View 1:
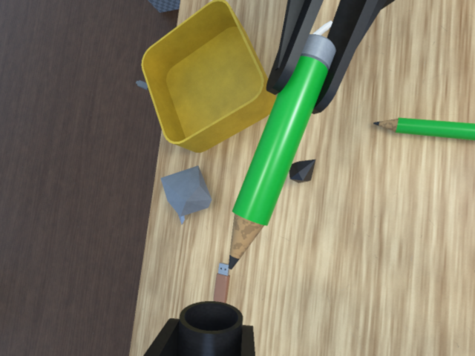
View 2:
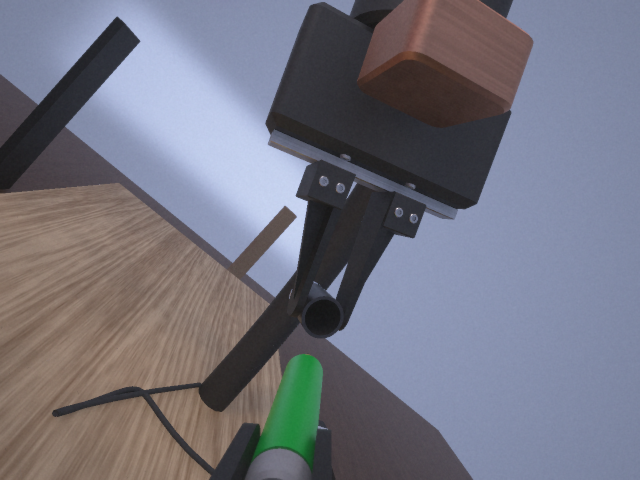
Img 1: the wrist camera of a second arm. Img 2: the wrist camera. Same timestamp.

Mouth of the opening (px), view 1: (211, 315)
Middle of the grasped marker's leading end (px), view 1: (230, 268)
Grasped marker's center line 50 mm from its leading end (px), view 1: (278, 143)
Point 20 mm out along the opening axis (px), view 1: (216, 253)
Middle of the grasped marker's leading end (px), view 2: (308, 355)
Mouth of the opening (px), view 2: (322, 317)
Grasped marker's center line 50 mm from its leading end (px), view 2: (295, 410)
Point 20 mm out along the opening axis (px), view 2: (335, 332)
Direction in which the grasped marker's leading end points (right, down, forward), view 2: [0.04, -0.03, 1.00]
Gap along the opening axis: 10 mm
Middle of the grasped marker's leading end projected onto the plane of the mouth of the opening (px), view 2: (303, 346)
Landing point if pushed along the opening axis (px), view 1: (228, 295)
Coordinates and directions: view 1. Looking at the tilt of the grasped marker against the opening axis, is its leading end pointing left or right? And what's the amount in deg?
Left, 17.2 degrees
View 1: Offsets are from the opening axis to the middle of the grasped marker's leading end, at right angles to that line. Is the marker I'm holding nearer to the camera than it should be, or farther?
It's farther than it should be.
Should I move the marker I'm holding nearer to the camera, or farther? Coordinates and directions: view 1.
I should move it nearer.
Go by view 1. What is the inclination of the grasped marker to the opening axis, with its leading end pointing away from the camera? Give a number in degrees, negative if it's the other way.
-0.3
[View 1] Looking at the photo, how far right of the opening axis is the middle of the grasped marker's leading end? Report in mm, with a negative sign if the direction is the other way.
+5
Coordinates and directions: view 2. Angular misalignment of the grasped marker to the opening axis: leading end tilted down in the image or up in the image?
Down
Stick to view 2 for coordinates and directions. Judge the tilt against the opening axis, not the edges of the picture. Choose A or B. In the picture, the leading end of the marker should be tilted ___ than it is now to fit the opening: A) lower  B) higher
B
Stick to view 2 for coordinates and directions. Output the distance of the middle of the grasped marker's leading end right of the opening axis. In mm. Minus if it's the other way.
-9
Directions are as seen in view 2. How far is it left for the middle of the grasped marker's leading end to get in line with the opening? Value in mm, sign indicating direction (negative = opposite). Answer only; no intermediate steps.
-9
